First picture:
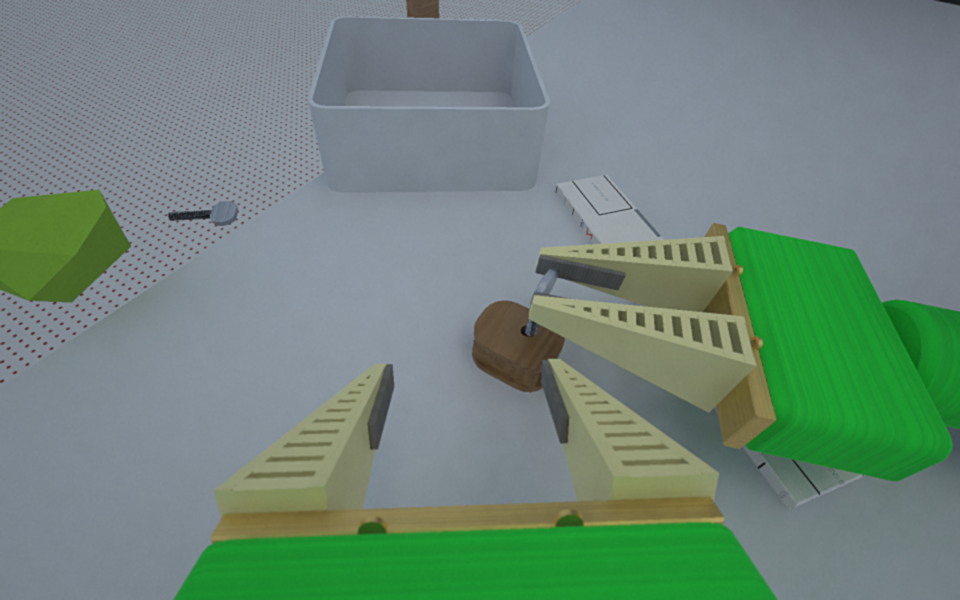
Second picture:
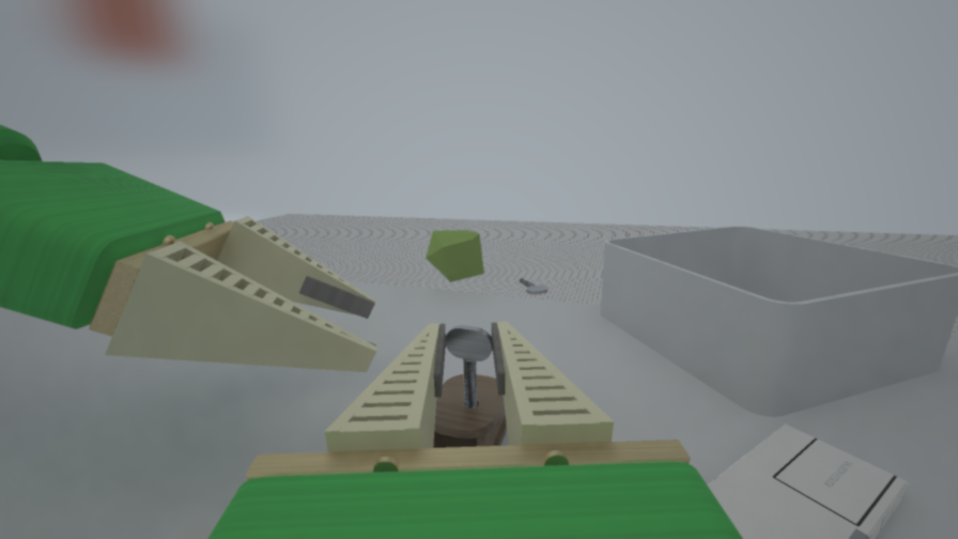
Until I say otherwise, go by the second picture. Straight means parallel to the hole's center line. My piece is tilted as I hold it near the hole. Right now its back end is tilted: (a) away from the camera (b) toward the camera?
b
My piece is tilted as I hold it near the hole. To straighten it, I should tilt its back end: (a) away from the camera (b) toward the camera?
a
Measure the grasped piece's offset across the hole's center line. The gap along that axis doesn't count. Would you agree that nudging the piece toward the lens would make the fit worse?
Yes
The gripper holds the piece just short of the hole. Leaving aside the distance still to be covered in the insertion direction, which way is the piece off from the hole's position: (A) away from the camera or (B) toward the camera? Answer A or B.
B
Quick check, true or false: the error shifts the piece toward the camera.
True
